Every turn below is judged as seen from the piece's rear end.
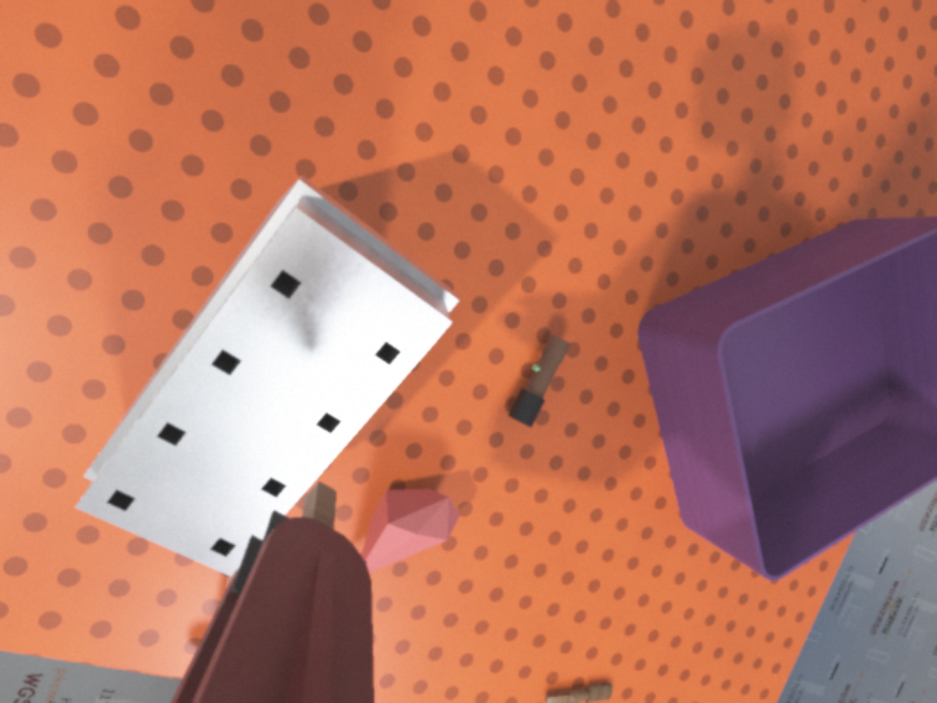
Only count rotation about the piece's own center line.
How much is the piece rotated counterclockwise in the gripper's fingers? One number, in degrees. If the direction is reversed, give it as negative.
0
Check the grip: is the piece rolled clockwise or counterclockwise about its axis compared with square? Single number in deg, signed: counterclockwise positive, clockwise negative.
0
